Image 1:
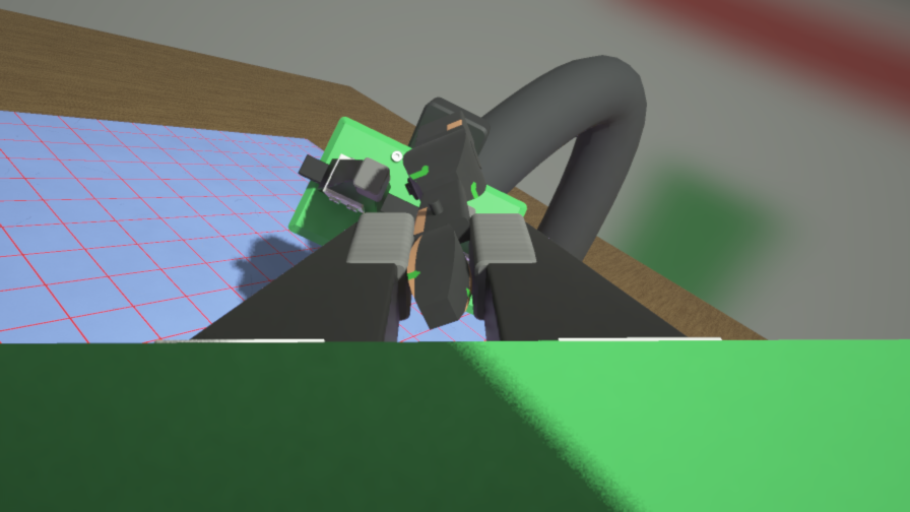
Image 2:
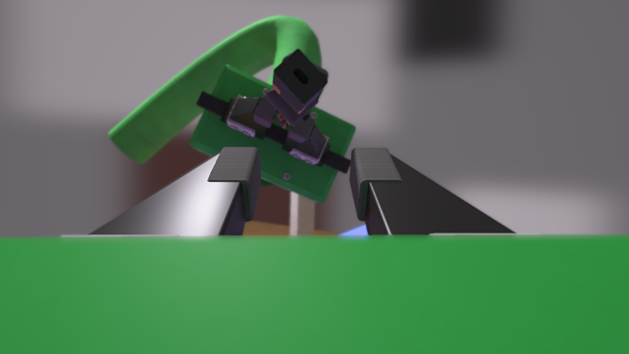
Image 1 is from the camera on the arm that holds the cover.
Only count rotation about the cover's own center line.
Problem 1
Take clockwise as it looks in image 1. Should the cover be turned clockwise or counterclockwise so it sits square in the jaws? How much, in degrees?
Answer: 22° clockwise
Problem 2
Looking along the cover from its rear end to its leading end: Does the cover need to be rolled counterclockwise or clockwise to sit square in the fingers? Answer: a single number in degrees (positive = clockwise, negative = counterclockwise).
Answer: 22
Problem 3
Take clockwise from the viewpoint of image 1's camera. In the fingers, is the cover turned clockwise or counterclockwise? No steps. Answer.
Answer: Counterclockwise
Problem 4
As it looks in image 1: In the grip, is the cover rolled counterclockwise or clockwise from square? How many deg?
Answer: 22° counterclockwise
